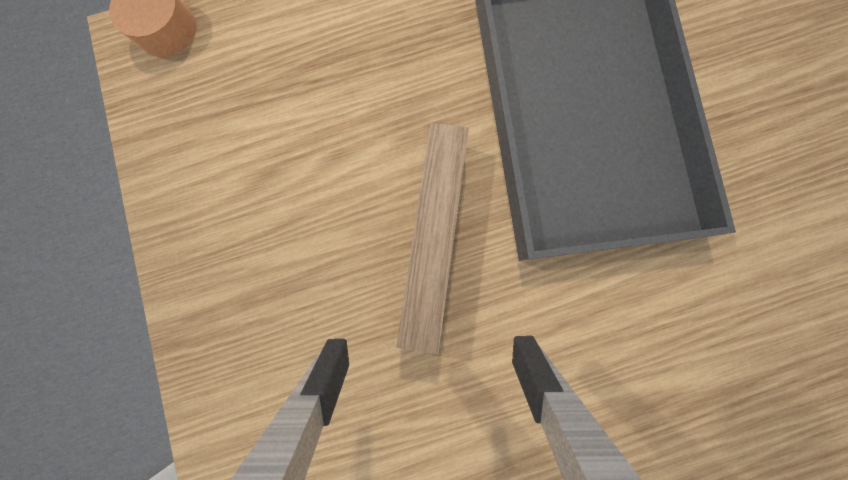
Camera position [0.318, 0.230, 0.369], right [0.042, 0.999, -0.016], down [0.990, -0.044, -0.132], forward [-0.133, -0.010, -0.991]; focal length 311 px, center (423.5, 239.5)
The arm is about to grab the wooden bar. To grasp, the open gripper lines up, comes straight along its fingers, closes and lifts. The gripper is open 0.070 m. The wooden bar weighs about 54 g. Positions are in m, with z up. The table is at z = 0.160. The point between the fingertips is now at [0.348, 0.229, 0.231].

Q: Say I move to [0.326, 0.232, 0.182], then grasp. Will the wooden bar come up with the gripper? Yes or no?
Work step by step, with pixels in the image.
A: Open fingertips: [373, 295] and [492, 293]
Their height above the table: 0.022 m
Way in: clear.
The fingers overlap it by 0.009 m from their tips.
Width at the pads: 0.025 m
Once gripped, the pads press on it about 5° from head-on.
Weight: about 54 g
Center of mass: [433, 236]
The pads can hold that.
Answer: Yes

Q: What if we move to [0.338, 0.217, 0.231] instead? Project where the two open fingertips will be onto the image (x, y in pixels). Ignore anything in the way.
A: [321, 329] and [484, 326]

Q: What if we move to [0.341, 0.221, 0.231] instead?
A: [331, 337] and [493, 335]

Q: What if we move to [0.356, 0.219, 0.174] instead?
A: [357, 345] and [472, 344]

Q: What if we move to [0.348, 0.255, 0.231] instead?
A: [410, 349] and [574, 347]
